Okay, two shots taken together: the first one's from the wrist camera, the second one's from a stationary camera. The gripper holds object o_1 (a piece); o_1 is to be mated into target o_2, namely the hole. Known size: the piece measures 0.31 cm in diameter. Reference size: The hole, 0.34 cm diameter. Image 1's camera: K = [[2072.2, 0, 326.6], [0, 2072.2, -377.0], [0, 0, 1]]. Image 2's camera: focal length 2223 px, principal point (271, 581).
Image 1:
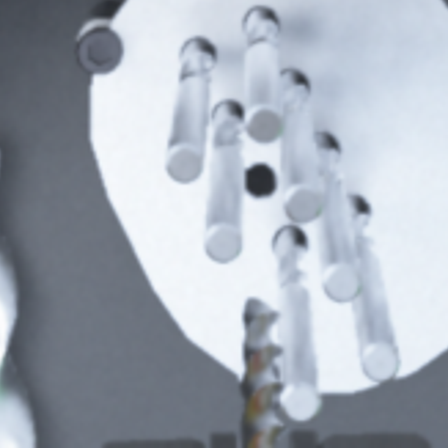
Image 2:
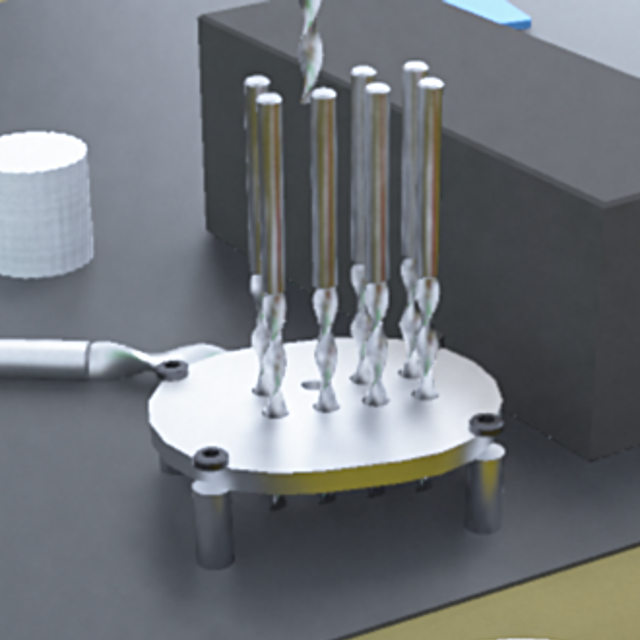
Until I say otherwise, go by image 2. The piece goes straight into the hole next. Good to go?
Yes. It's lined up and straight, so guide it straight in.
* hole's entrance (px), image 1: (259, 181)
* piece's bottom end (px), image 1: (262, 310)
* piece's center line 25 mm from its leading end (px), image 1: (263, 428)
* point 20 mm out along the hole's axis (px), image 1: (260, 238)
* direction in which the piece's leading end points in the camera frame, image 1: [-0.04, 0.01, 1.00]
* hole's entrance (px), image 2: (314, 384)
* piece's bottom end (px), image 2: (310, 100)
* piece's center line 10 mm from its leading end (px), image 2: (309, 22)
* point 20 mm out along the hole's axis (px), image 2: (312, 247)
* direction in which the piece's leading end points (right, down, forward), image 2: [0.02, 0.86, 0.51]
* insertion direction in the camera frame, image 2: [0.02, 0.86, 0.51]
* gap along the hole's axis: 40.1 mm
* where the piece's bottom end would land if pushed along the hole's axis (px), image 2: (314, 384)
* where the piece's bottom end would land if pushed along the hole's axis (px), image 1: (259, 180)
